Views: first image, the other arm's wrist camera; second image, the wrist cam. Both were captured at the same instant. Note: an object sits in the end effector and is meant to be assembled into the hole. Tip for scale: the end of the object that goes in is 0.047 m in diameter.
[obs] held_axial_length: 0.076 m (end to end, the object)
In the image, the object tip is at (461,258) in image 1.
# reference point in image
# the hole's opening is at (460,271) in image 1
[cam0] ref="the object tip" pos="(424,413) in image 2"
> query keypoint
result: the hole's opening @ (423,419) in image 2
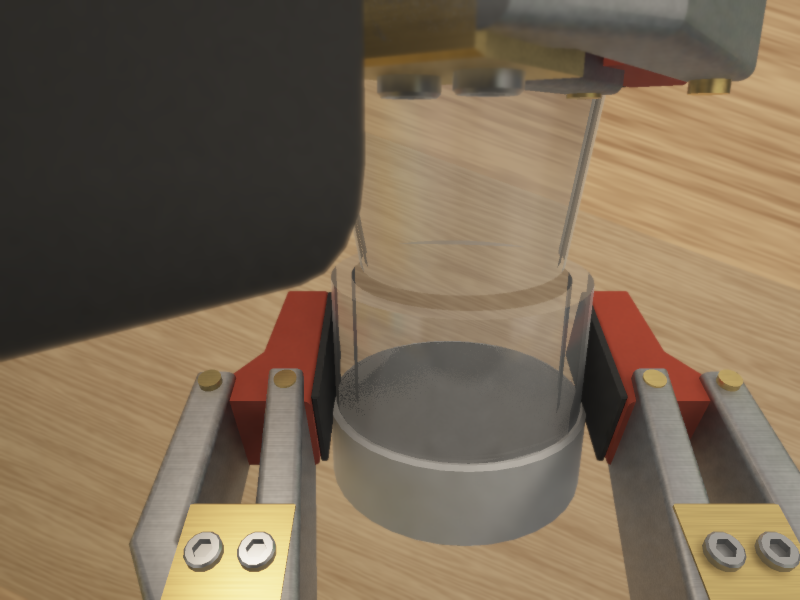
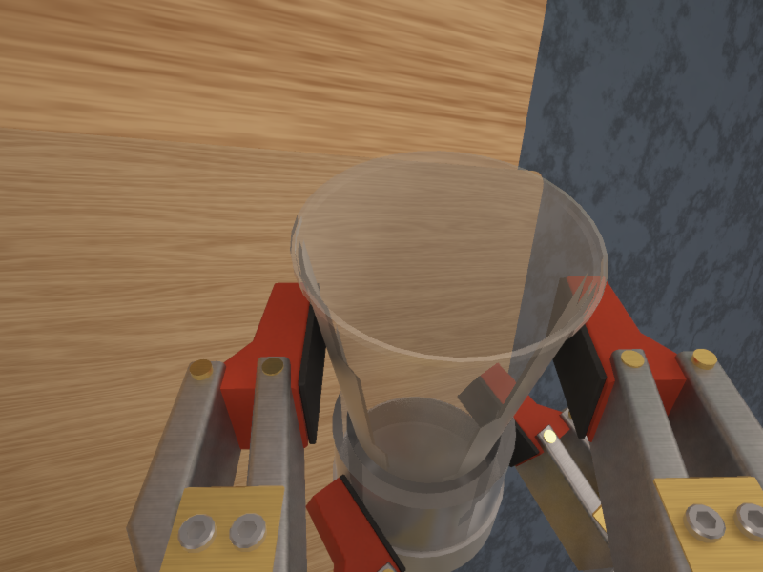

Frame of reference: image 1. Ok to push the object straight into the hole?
Yes. It's lined up and straight, so push it straight in.
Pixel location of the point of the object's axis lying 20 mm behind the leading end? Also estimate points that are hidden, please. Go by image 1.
(462,172)
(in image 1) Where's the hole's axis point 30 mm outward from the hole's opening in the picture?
(464,139)
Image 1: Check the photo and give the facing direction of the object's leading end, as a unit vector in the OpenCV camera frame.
[0.03, 0.93, 0.37]
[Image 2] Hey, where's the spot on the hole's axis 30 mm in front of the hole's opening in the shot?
(430,361)
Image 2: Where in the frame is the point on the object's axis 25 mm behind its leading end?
(430,368)
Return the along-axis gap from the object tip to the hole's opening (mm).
3
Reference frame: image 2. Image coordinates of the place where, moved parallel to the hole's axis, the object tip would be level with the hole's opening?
(424,419)
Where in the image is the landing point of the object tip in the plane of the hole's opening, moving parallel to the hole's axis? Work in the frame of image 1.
(460,271)
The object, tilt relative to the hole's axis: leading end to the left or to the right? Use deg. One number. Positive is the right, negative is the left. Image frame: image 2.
-0.4
